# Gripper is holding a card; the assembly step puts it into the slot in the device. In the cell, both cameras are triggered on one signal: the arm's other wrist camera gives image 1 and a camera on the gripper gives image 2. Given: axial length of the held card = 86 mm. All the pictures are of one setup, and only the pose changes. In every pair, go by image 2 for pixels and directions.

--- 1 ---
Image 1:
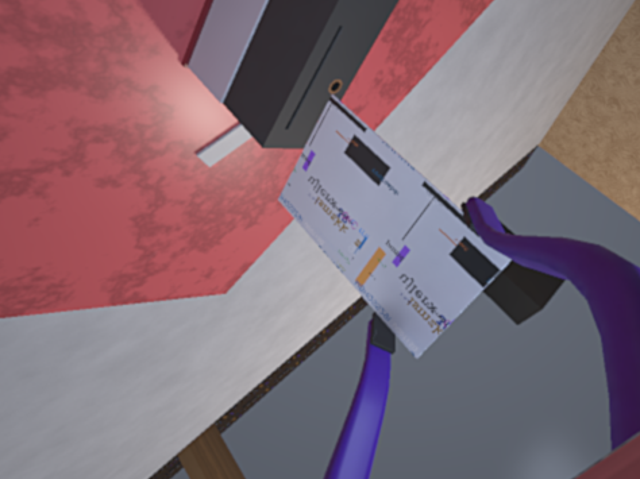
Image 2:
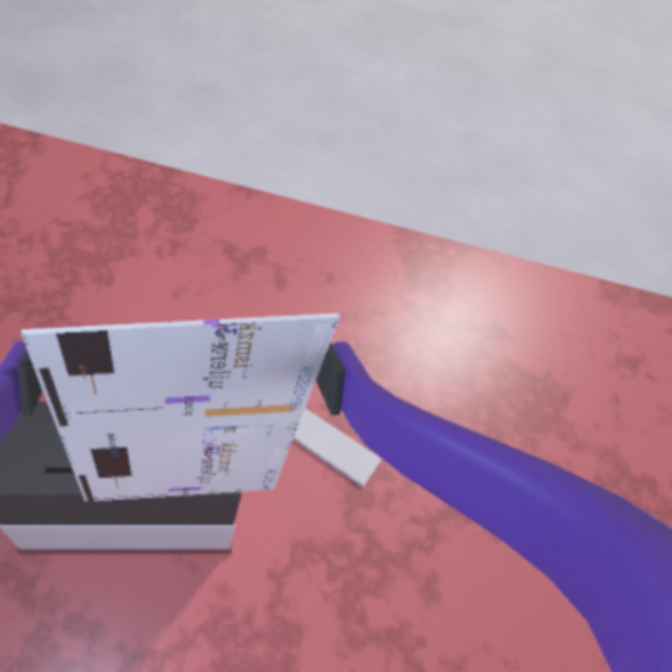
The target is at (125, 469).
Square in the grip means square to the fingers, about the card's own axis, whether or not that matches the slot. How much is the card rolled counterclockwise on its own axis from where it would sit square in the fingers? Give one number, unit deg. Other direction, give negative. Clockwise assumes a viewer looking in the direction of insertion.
4
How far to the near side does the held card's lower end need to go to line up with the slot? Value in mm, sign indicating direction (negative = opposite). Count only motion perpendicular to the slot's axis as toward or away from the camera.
-20.3
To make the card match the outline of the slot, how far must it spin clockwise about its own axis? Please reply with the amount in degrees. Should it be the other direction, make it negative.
4
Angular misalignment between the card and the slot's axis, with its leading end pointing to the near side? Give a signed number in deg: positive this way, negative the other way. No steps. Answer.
1
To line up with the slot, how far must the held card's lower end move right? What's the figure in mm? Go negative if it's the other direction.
-15.9
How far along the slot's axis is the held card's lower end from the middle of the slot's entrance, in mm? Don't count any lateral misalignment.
28.8 mm

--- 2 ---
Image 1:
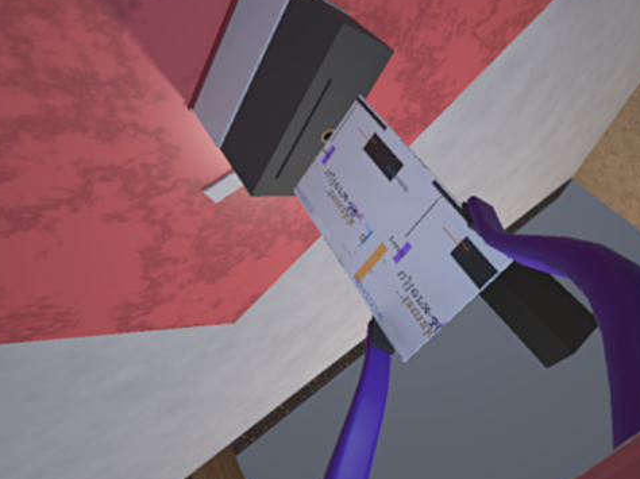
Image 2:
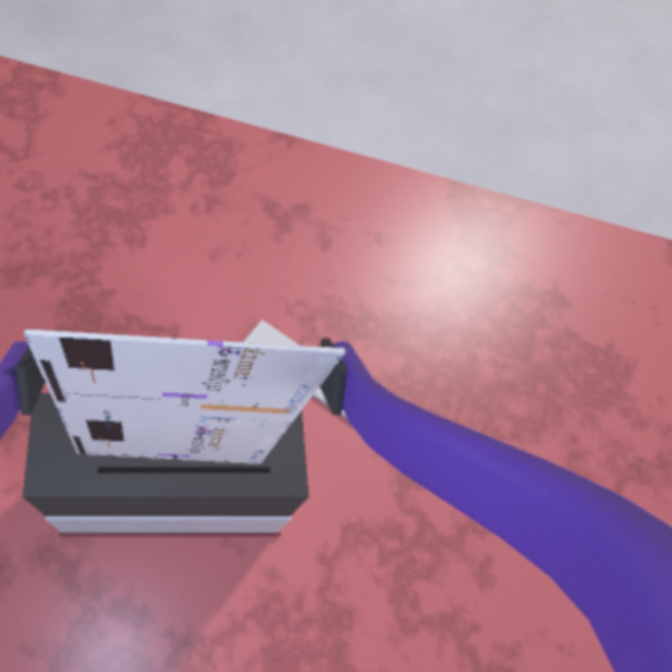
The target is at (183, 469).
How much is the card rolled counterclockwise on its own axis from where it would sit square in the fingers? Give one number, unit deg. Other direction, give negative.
-2
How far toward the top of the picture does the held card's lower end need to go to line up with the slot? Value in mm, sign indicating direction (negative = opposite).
0.2
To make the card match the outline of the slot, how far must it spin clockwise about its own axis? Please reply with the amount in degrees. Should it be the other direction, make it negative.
-2
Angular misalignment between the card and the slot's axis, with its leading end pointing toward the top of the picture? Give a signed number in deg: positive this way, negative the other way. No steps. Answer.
2
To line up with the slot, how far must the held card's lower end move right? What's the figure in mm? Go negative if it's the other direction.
4.3
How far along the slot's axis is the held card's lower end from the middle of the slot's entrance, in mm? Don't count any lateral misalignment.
16.0 mm

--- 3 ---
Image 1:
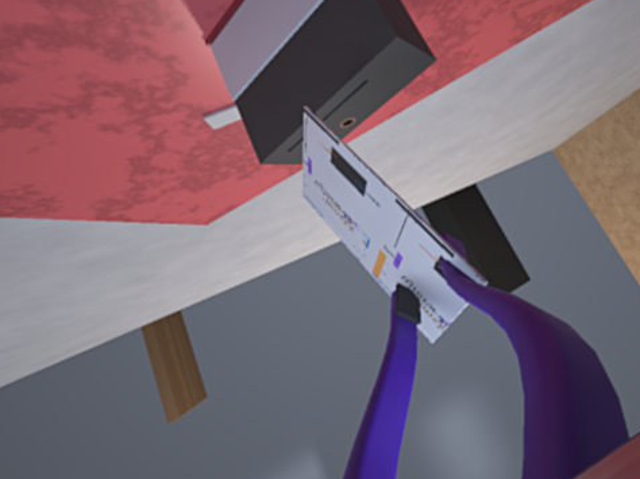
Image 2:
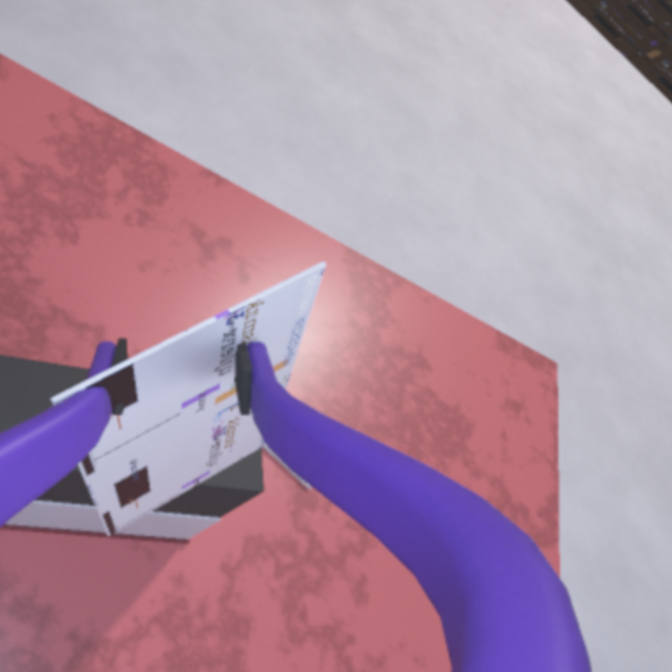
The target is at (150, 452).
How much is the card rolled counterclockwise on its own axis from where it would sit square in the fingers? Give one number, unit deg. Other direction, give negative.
31
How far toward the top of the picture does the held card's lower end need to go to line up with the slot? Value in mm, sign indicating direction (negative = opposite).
14.7
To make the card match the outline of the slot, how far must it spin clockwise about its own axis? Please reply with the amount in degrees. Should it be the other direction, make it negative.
31
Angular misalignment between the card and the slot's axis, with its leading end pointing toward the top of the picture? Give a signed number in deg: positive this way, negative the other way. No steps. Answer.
-1
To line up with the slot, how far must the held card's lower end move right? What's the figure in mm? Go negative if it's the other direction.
-7.7
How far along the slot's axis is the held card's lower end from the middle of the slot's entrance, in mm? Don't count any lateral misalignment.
15.6 mm

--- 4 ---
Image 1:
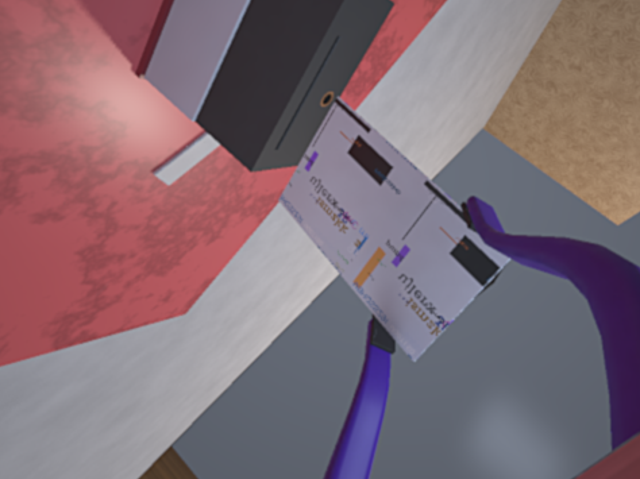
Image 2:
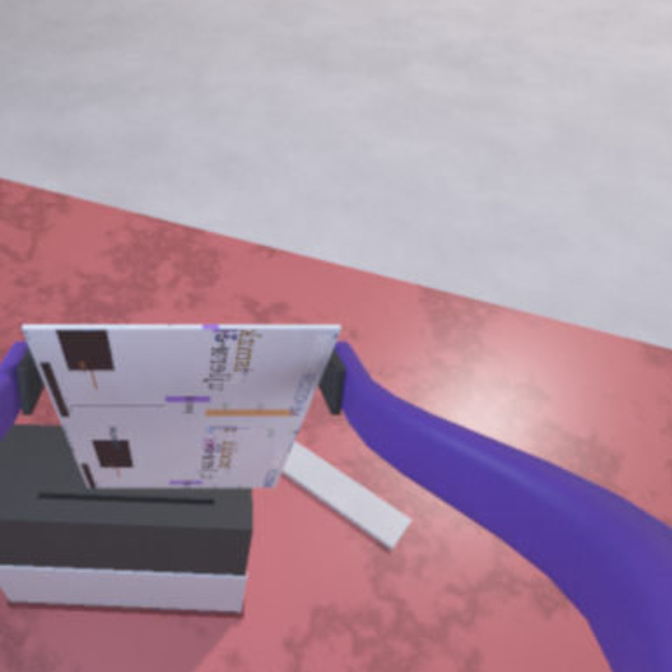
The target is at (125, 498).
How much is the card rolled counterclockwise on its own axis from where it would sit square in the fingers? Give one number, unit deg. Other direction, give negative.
0
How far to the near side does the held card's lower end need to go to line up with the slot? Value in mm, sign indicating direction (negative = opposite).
-6.0
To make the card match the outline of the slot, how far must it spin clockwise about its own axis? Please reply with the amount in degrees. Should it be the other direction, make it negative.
3
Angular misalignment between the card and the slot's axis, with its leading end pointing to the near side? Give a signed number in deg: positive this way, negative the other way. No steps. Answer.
-10
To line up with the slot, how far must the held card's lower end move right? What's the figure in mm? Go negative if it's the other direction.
-17.1
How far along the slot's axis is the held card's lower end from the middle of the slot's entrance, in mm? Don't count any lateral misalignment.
14.5 mm

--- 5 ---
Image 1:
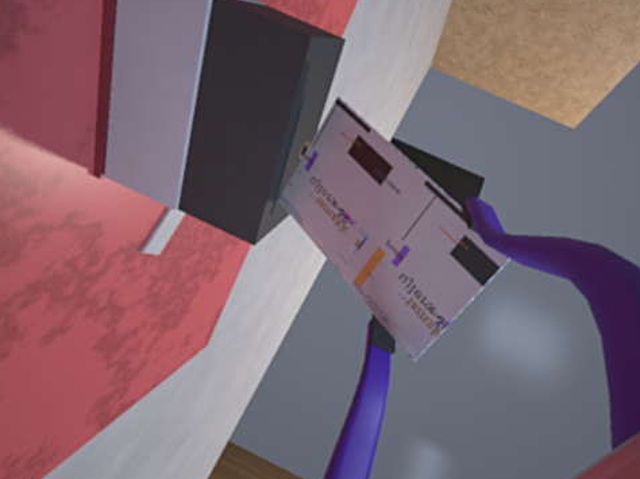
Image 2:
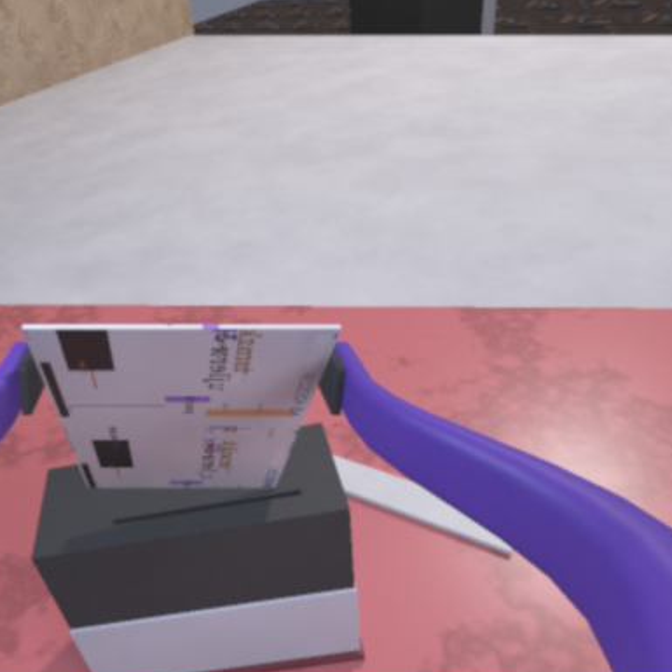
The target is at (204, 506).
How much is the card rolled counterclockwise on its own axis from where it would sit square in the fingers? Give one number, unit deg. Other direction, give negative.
0
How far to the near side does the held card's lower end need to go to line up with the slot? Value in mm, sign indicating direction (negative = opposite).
4.9
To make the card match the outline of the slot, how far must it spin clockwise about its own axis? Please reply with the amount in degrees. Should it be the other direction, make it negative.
-5
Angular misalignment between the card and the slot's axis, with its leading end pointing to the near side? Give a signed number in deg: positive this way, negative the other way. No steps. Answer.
-26
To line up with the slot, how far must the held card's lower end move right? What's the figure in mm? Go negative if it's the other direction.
4.9
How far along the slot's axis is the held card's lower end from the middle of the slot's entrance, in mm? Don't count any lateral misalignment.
5.5 mm

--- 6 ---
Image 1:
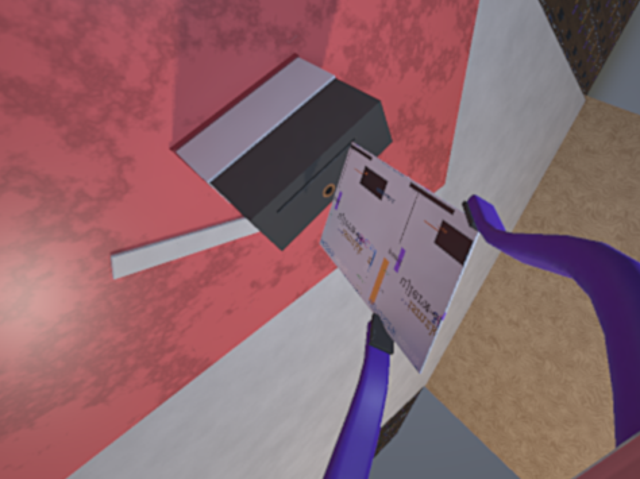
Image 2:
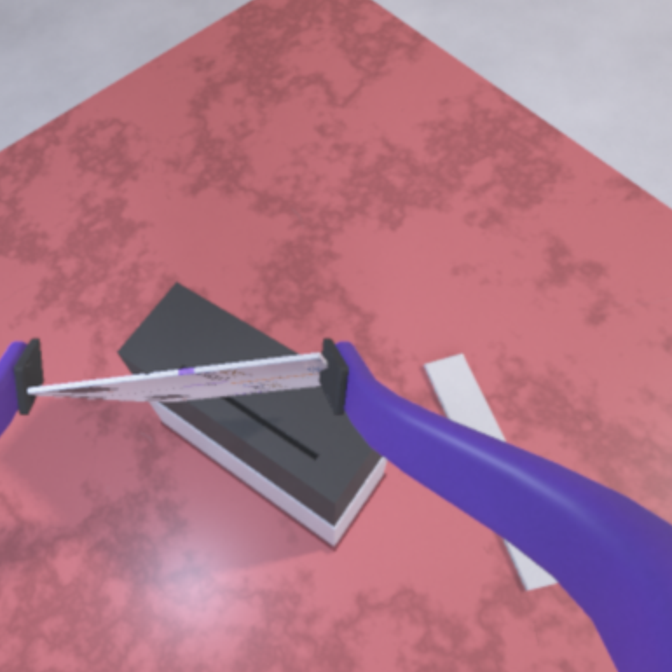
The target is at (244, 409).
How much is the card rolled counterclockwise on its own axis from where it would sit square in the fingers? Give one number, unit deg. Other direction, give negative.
6
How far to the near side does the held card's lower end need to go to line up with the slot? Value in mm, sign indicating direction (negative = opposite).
-1.3
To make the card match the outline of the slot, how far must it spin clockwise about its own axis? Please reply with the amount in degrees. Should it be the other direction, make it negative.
40
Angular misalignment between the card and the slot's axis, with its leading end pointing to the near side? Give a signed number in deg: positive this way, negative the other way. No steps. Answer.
-18
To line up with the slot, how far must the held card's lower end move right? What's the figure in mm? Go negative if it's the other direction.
-3.0
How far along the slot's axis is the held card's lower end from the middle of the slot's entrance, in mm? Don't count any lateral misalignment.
15.6 mm
